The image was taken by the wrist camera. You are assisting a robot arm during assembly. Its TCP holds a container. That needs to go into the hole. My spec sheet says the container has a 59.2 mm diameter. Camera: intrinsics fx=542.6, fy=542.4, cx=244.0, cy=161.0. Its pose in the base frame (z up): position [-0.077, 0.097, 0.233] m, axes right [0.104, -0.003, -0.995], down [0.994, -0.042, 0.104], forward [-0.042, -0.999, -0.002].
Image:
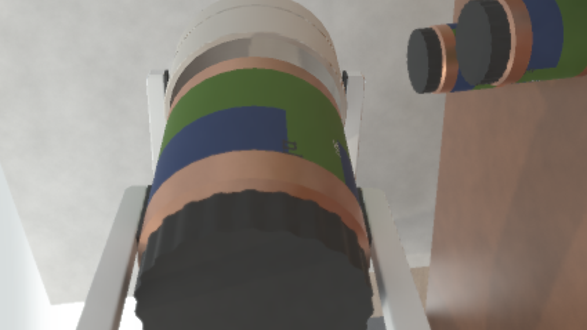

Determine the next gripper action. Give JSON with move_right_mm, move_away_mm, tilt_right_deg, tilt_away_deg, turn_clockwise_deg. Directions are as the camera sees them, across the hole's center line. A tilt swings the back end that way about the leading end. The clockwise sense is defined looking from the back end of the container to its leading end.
{"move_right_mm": 0.3, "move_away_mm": 0.4, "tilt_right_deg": 0, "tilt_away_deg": 0, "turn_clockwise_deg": 0}

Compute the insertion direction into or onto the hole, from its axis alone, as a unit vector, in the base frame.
[-0.65, -0.76, -0.08]

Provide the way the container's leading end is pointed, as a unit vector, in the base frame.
[-0.65, -0.76, -0.08]

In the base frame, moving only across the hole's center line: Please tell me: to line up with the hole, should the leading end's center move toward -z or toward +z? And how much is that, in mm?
0 mm

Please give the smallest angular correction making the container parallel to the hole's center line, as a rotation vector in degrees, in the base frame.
[0, 0, 0]
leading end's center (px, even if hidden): (254, 132)
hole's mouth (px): (255, 116)
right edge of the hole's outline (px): (340, 116)
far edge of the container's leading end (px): (253, 192)
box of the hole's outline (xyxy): [169, 38, 341, 180]
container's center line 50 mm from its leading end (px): (253, 239)
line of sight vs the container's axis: 35 deg
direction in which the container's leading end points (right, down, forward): [0.02, -0.62, 0.78]
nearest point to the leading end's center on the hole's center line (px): (254, 133)
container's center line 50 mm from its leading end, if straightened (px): (253, 239)
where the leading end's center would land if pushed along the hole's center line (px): (254, 115)
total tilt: 0 deg
